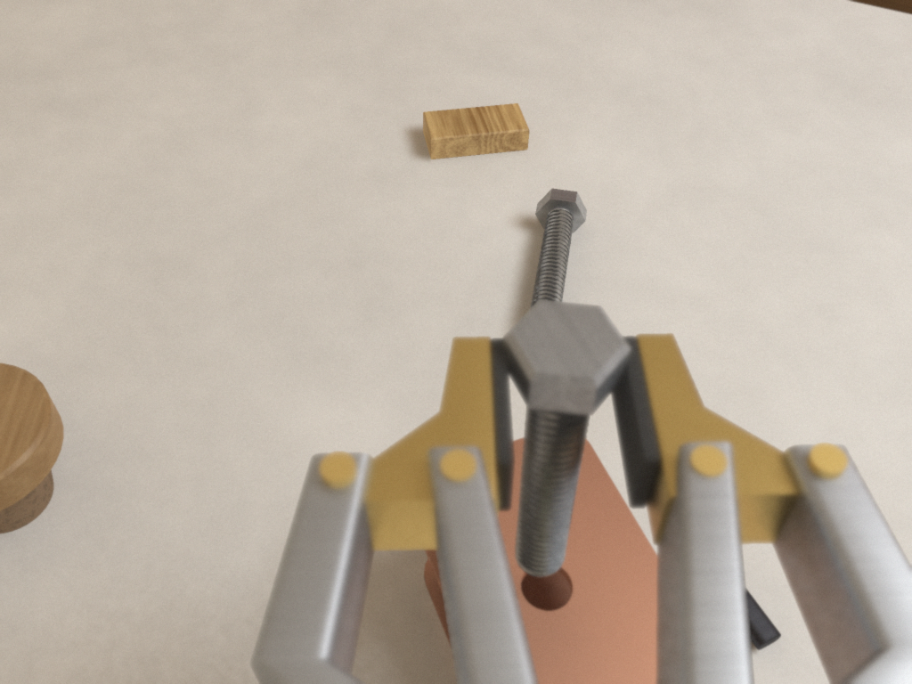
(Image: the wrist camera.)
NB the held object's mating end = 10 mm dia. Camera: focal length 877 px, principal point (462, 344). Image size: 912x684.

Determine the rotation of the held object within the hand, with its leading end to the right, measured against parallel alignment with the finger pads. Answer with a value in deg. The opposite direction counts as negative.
0
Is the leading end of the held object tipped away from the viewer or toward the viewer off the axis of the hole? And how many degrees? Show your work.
If it were straight, the held object would be seen about 28° from end-on
It's seen about 28° from end-on
Its upper end leans 28 - 28 = 0°
Answer: 0°
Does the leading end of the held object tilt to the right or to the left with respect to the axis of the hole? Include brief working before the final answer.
Leading end at (539, 555)
50 mm back along its center line: (559, 399)
If it were straight, that would be at (570, 399)
The difference has a component of 10.2 px to the left
At about 6.59 px/mm, that's 10.2 / 6.59 = 1.5 mm
Its upper end leans asin(1.5 / 50) = 2° that way, so its leading end points to the right
Answer: right
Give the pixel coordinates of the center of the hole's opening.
(546, 586)
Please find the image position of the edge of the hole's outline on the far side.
(551, 563)
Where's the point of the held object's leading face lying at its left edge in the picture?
(515, 549)
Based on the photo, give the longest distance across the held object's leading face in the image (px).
49
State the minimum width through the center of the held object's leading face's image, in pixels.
44
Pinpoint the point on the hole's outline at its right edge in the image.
(572, 592)
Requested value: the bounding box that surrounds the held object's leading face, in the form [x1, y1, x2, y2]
[515, 533, 563, 577]
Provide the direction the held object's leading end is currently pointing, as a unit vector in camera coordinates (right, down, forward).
[0.00, 0.66, 0.75]
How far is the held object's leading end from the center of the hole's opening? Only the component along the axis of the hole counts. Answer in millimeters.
13.5 mm
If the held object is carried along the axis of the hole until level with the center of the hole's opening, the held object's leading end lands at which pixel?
(533, 585)
